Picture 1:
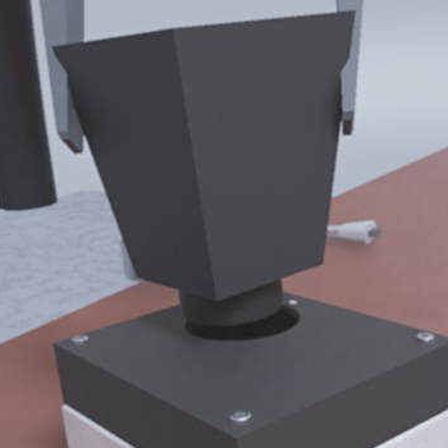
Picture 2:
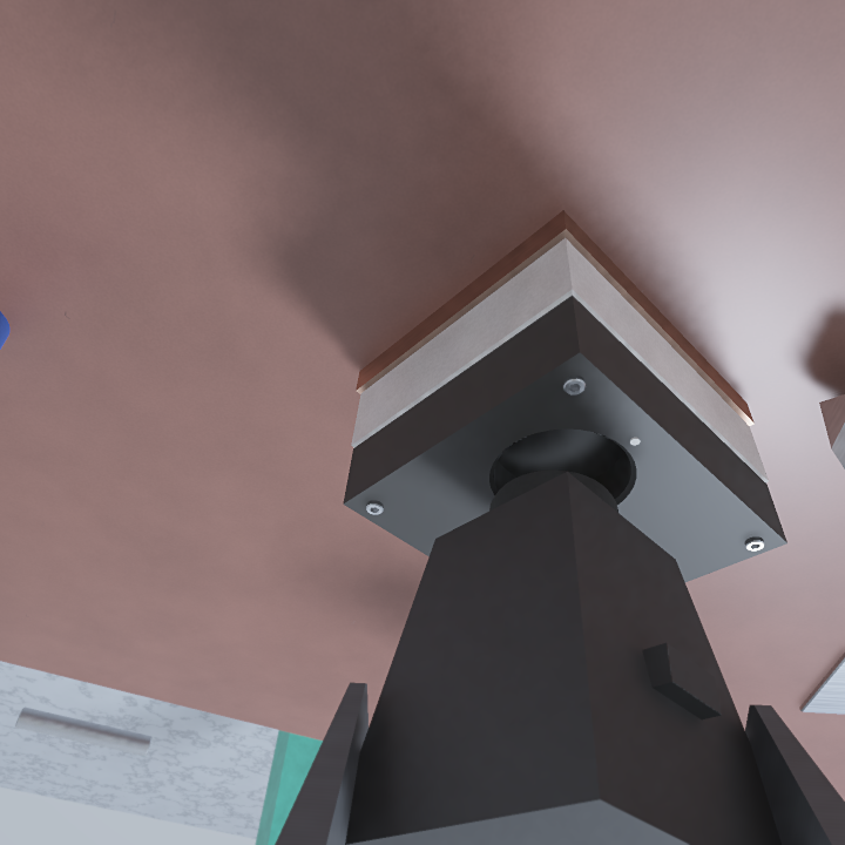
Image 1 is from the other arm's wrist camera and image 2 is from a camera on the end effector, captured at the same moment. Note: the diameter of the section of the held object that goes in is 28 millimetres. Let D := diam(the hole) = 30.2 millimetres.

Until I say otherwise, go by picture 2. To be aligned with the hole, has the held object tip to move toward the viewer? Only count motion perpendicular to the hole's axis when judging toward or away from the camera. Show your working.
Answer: Picture 2: leading end at (552, 509), hole at (561, 479)
Picture 1: leading end at (232, 308), hole at (242, 320)
Let g be the gap along the axis, d the offset away from picture 2's camera, and s the offset to the right in picture 2
s ≈ -2.5 mm
In picture 2 it looks 6.5 mm out along the axis: 0.77 g + 0.64 d + 0.01 s = 6.5
In picture 1 it looks 3.3 mm out along the axis: 0.94 g - 0.33 d + 0.01 s = 3.3
Solving: g = 5.0 mm, d = 4.2 mm
So: Yes
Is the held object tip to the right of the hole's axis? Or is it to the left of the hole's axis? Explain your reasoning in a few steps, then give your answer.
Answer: Leading end at (552, 509), hole at (561, 479)
Gap along the axis ≈ 5.0 mm
Pushed straight in, it lands at (551, 491)
Its miss has a component of 11.5 px to the left
Scale that way ≈ 4.52 px/mm
Offset = 11.5 / 4.52 = 2.5 mm
So: Left
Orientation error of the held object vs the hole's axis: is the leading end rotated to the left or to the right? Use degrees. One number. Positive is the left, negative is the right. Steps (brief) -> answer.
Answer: Leading end at (552, 509)
50 mm back along its center line: (560, 738)
If it were straight, that would be at (569, 739)
The difference has a component of 9.6 px to the left
At about 5.87 px/mm, that's 9.6 / 5.87 = 1.6 mm
Its rear end leans asin(1.6 / 50) = 2° that way, so its leading end points to the right
So: -2
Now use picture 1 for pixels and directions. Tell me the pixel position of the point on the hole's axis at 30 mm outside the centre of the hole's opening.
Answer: (233, 213)
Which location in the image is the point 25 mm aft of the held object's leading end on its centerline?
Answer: (221, 217)
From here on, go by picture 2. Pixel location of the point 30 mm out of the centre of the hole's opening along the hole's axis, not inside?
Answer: (572, 598)
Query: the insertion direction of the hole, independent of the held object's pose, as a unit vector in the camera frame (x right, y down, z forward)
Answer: [0.08, -0.71, 0.70]
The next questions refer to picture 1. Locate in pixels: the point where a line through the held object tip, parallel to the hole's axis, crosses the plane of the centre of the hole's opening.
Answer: (234, 326)
